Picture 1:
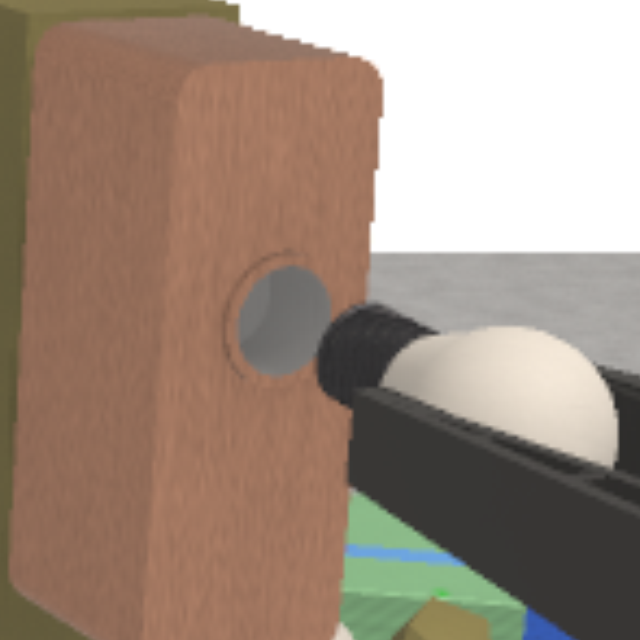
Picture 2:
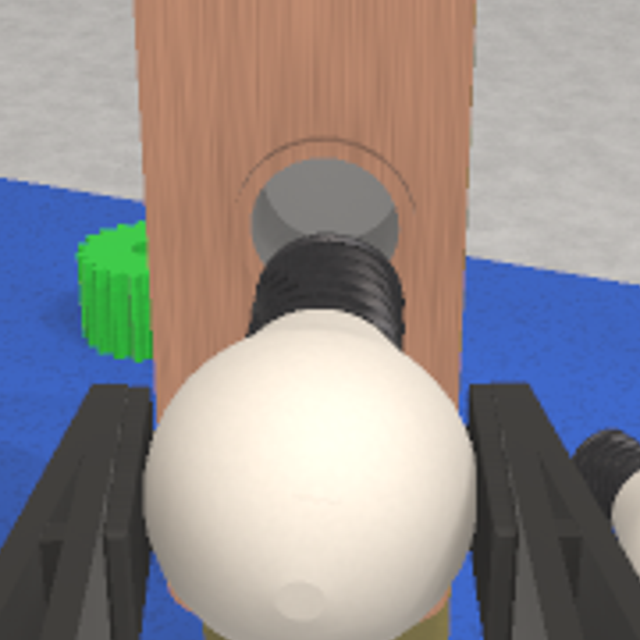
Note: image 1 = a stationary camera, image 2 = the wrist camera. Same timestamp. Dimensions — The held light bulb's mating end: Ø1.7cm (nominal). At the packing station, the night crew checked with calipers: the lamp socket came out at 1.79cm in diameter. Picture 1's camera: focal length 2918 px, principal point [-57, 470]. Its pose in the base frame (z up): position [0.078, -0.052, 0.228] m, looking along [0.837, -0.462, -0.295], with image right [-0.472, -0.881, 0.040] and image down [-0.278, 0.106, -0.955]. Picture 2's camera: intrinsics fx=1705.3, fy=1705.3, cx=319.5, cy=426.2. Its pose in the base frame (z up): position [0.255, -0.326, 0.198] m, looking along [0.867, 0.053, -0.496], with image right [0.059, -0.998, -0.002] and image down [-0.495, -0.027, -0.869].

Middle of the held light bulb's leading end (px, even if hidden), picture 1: [357, 351]
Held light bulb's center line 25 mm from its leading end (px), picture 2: [317, 423]
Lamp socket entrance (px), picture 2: [324, 228]
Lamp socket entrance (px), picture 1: [284, 321]
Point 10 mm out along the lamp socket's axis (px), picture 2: [319, 262]
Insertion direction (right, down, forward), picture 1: [-0.47, -0.28, 0.84]
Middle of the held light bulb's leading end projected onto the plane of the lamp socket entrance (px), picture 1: [292, 324]
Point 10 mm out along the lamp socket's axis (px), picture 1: [321, 336]
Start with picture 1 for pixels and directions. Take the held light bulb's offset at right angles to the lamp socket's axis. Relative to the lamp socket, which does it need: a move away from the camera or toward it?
toward
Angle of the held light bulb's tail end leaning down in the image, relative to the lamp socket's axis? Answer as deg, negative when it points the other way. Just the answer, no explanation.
+5
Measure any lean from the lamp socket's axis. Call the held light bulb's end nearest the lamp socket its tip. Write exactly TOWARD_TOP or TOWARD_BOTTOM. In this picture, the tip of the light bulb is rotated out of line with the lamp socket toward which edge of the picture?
TOWARD_TOP
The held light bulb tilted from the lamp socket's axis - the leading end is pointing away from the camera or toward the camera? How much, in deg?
2 degrees toward
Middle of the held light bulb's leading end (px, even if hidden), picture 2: [329, 295]
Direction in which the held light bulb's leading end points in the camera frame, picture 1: [-0.47, -0.36, 0.80]
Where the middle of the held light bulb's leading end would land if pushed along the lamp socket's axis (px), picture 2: [337, 233]
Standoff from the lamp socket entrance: 18 mm
